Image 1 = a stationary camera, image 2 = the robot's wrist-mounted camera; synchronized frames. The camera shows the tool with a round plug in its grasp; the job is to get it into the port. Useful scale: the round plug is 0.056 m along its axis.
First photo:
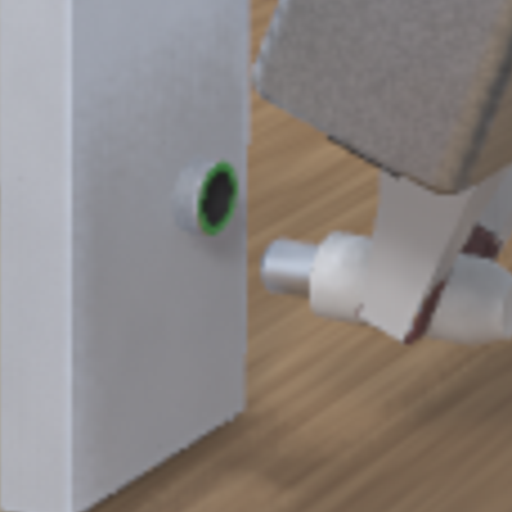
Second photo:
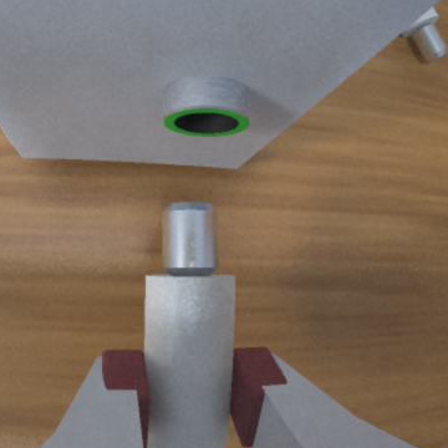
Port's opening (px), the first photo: (217, 198)
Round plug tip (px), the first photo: (269, 263)
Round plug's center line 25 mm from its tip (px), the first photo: (377, 283)
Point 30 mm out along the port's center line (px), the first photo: (344, 218)
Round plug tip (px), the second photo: (190, 204)
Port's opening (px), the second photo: (206, 123)
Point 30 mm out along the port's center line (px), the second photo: (202, 295)
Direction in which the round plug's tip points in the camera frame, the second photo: [0.01, -1.00, 0.04]
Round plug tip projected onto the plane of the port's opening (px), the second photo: (191, 142)
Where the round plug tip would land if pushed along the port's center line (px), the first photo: (216, 254)

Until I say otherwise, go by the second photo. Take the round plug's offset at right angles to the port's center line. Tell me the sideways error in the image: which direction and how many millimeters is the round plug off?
Left, 2.8 mm

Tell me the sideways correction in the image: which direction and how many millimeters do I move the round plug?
Right, 2.8 mm

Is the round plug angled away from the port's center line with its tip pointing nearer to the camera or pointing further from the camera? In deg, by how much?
2° nearer

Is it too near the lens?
No

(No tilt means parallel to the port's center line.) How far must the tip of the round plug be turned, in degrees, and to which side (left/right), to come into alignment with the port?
2 degrees, right

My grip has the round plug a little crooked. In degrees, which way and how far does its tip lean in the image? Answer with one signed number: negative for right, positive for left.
2°
